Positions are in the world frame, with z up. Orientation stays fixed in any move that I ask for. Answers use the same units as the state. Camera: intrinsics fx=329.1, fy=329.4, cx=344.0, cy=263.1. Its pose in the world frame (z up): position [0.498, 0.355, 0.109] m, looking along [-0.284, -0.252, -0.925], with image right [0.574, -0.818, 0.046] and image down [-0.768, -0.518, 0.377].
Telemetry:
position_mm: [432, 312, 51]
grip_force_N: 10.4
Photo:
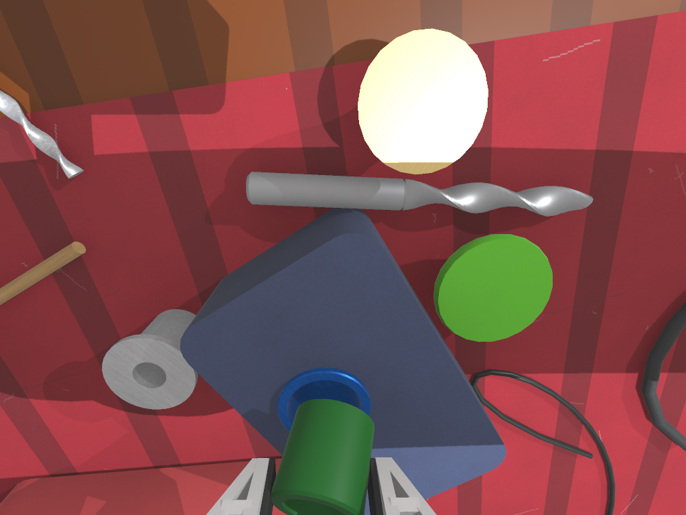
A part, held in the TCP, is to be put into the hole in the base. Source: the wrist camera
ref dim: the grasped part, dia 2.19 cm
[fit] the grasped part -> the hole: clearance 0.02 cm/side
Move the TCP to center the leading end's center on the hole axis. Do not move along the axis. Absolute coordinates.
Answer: [428, 313, 51]
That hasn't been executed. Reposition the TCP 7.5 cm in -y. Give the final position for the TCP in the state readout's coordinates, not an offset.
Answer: [432, 237, 51]
